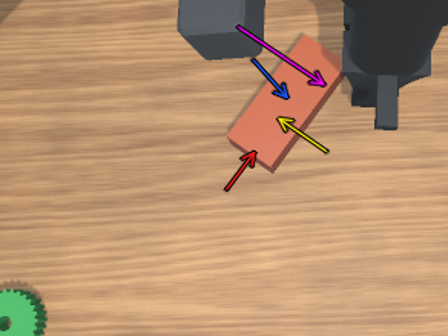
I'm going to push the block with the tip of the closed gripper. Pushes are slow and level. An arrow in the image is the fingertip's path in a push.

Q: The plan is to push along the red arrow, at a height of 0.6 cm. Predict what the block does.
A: It slides along with almost no turn.
